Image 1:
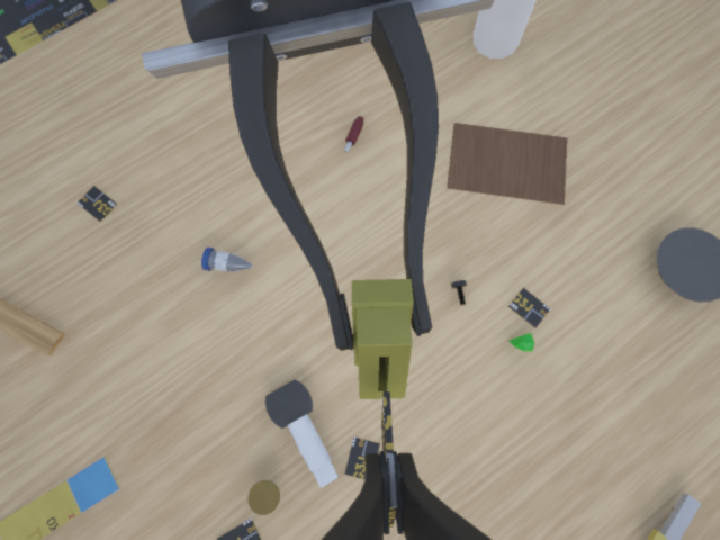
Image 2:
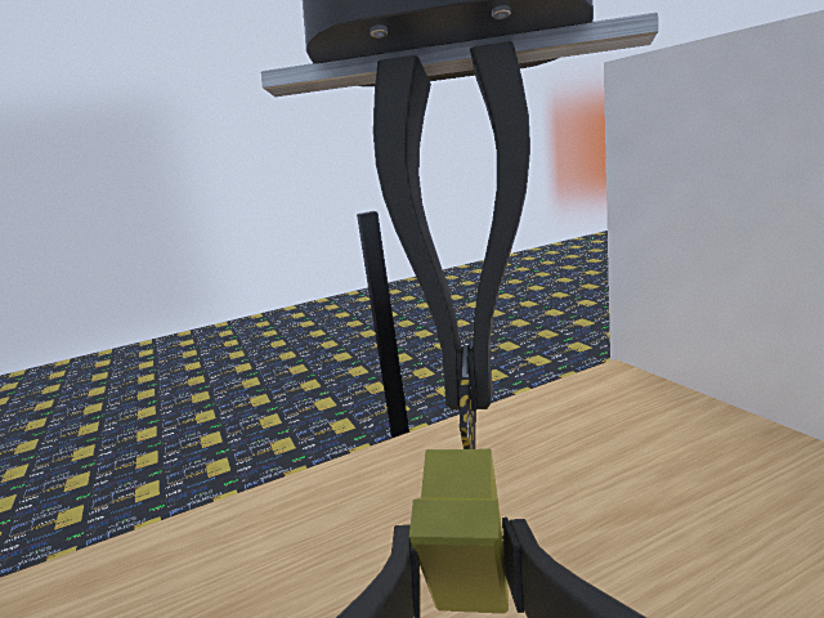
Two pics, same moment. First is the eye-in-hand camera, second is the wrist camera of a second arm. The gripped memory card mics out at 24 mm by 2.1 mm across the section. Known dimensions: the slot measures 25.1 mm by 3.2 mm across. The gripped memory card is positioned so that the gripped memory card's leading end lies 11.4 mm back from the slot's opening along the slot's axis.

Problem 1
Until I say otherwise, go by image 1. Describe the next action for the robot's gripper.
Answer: It's lined up and straight, so slide it straight in.
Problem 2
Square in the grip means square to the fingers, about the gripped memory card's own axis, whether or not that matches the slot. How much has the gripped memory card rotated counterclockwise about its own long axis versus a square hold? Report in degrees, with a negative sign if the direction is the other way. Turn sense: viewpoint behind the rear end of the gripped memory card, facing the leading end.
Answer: 0
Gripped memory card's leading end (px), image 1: (385, 407)
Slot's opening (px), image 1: (383, 374)
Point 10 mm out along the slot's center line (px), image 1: (385, 403)
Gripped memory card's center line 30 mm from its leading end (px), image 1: (391, 510)
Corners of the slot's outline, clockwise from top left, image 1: (379, 356), (389, 356), (387, 391), (378, 391)
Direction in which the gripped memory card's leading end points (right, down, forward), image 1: [-0.02, -0.78, 0.63]
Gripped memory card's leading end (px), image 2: (467, 452)
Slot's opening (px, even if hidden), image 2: (466, 488)
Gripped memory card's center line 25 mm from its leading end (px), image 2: (469, 385)
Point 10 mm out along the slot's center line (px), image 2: (467, 456)
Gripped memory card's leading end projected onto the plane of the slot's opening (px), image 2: (466, 488)
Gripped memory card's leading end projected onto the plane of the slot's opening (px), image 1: (383, 374)
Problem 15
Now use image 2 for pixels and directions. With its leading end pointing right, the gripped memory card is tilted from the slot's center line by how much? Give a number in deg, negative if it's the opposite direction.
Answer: 0
